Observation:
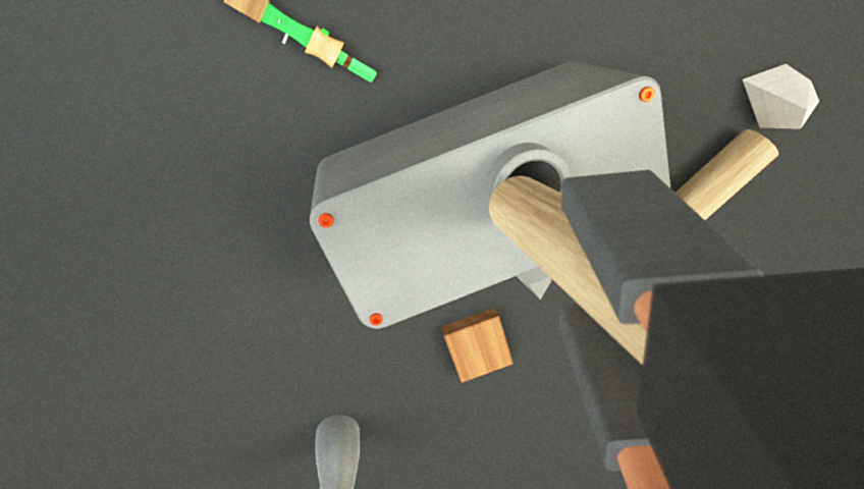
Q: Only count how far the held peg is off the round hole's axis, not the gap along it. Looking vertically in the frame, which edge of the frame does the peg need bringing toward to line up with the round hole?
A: The top edge
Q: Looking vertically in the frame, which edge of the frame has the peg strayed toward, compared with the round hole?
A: The bottom edge
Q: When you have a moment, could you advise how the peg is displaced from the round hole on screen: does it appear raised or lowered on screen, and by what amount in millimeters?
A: Lowered, 3.9 mm
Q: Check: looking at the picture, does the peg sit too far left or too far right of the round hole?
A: Too far left
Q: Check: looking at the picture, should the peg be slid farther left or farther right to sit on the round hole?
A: Farther right
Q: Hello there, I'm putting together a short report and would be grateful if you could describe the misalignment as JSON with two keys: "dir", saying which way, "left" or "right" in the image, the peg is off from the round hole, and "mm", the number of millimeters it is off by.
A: {"dir": "left", "mm": 5.2}
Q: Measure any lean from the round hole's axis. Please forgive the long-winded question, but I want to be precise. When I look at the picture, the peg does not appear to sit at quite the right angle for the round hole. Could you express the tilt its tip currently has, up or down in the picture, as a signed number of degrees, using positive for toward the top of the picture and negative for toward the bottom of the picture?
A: -8°
